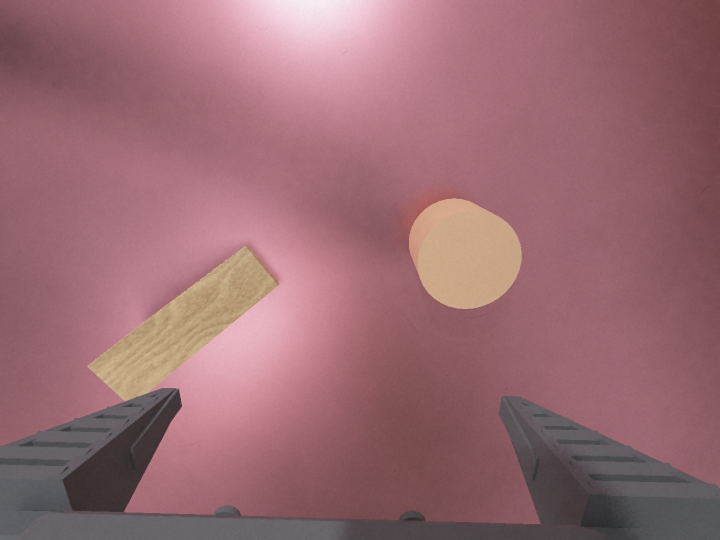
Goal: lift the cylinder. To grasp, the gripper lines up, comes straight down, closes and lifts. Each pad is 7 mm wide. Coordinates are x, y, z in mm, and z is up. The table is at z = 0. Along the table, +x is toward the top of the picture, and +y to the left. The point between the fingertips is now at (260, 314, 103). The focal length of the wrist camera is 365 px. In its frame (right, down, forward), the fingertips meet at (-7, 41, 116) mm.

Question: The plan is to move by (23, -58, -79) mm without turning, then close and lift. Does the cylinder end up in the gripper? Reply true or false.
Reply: true
